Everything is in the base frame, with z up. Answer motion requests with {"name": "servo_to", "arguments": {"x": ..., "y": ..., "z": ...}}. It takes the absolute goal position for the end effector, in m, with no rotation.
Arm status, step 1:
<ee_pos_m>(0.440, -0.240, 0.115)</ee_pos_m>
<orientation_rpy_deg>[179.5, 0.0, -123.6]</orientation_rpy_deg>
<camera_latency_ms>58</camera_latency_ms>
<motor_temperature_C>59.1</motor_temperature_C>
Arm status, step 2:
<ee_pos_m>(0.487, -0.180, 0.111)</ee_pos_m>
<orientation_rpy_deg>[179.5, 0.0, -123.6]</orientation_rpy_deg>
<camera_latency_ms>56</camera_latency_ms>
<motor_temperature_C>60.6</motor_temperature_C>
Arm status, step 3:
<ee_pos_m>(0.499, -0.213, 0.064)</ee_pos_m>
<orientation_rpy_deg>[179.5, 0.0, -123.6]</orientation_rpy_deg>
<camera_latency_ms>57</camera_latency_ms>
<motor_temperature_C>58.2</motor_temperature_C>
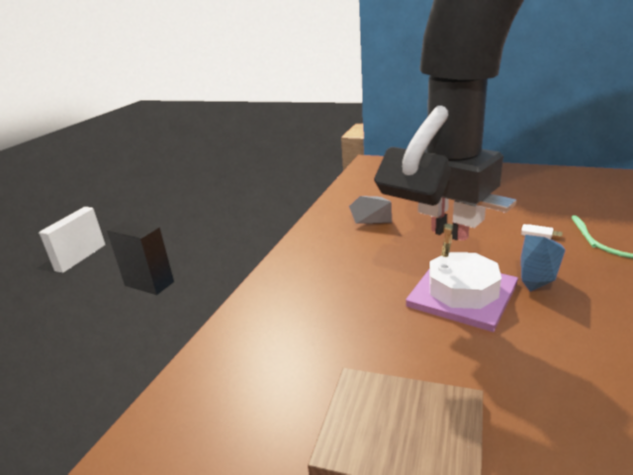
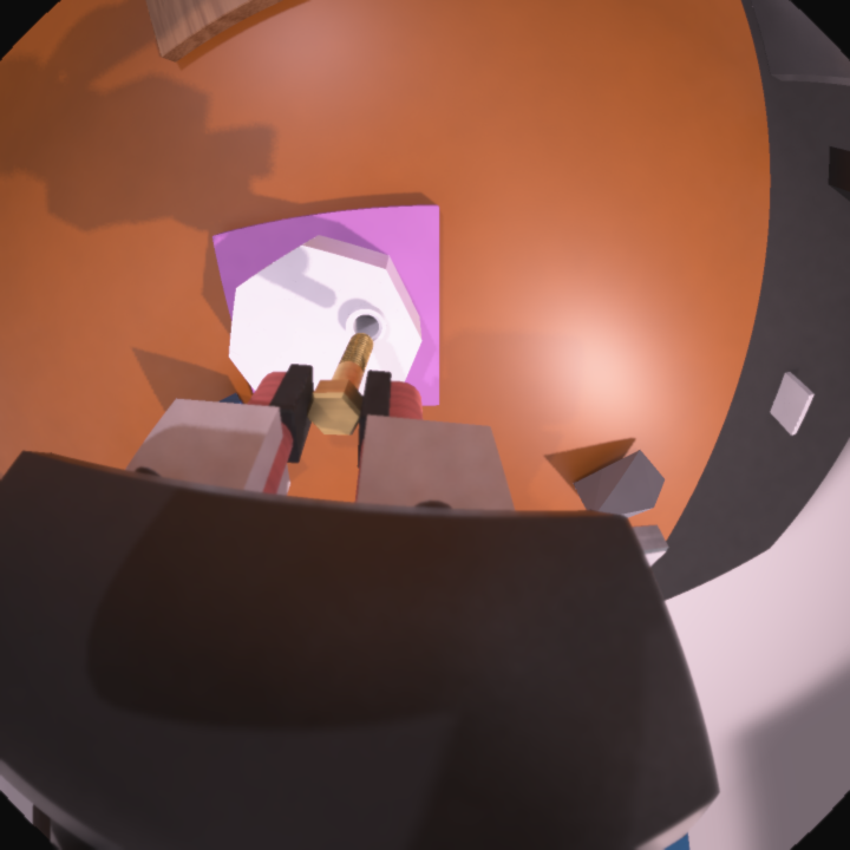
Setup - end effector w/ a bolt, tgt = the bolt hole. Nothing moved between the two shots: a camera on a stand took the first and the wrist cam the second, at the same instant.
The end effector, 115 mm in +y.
{"name": "servo_to", "arguments": {"x": 0.499, "y": -0.098, "z": 0.064}}

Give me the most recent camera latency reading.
57 ms

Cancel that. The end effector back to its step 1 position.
{"name": "servo_to", "arguments": {"x": 0.440, "y": -0.240, "z": 0.115}}
